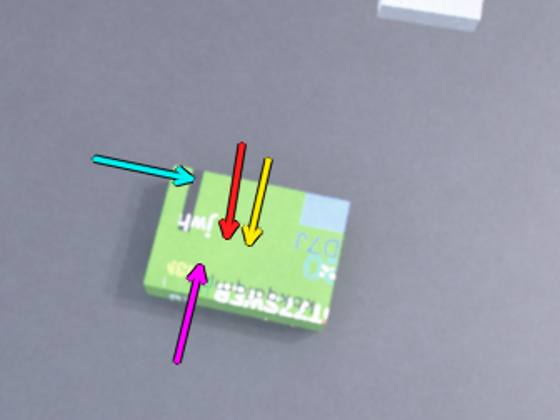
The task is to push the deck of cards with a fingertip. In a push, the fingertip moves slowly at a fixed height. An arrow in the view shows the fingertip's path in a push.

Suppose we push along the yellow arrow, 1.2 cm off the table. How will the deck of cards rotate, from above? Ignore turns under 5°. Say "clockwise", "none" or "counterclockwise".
none
